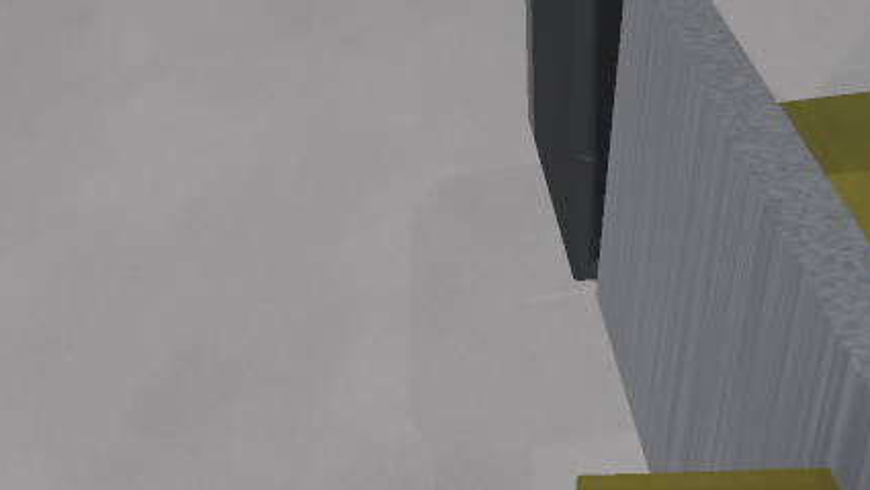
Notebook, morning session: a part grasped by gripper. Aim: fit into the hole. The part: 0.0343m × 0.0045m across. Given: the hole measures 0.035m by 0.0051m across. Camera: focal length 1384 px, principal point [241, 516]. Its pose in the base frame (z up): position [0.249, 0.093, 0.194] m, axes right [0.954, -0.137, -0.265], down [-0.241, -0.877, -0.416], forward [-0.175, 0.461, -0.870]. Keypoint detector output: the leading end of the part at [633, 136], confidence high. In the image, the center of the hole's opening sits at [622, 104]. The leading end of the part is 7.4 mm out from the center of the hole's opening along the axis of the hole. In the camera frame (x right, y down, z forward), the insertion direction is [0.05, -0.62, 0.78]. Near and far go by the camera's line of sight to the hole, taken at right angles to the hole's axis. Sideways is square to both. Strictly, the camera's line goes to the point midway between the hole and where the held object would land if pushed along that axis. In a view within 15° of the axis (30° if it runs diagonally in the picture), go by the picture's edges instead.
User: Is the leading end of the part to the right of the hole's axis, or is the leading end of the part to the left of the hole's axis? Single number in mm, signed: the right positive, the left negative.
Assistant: 0
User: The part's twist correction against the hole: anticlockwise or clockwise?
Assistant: The twist correction is anticlockwise.
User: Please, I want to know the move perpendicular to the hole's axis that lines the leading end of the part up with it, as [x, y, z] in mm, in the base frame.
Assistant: [0.1, 0.1, 0.2]
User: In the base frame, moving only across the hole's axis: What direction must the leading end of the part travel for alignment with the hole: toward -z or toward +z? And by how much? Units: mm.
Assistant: 0 mm
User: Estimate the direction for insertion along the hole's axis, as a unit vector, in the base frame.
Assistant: [0.06, 0.90, -0.43]
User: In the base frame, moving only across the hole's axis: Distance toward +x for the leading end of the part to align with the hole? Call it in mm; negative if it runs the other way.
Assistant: 0
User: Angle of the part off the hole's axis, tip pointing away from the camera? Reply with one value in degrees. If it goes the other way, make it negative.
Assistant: 0.1
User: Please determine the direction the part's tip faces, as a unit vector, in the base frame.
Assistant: [0.06, 0.90, -0.44]
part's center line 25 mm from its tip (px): [685, 259]
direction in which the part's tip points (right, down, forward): [0.05, -0.62, 0.78]
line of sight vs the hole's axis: 24.7°
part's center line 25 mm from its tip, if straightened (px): [686, 260]
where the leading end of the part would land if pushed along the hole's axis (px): [621, 106]
